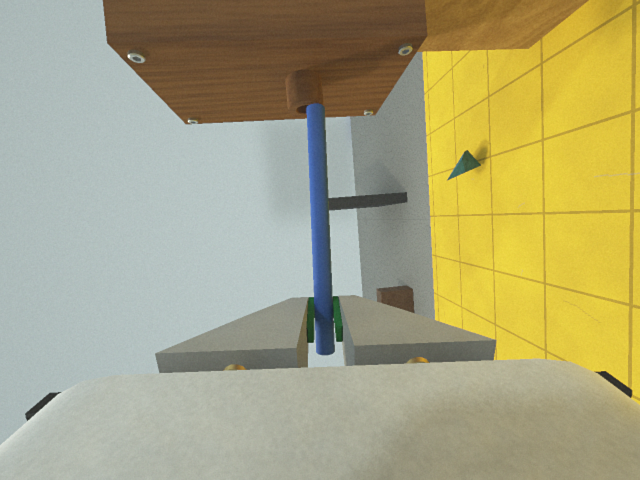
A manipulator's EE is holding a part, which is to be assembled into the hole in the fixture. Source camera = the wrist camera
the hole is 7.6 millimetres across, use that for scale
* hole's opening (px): (306, 109)
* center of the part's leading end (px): (315, 108)
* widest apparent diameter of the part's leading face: 18 px
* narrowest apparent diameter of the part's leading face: 9 px
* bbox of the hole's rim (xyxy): [296, 105, 315, 114]
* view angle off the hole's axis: 65°
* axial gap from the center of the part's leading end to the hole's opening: 2.3 mm
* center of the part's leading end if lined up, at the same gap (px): (306, 115)

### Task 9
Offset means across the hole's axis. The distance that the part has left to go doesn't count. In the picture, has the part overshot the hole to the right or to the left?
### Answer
It has overshot to the right.

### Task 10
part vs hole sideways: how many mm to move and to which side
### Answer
3.9 mm, left

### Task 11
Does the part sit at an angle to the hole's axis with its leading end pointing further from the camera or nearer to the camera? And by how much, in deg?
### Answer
3° further

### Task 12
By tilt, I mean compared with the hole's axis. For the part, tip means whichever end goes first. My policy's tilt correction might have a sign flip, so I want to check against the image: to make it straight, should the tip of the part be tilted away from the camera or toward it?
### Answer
The tip should be tilted toward the camera.

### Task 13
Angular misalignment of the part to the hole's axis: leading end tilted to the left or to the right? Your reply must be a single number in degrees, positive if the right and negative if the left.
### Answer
3

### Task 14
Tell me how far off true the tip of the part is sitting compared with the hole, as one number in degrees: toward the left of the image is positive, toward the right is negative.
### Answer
-3°

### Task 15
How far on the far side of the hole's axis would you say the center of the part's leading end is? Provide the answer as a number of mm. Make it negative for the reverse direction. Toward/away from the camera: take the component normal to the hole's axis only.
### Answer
-5.5

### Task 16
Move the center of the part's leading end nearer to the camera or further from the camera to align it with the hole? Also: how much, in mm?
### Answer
5.5 mm further
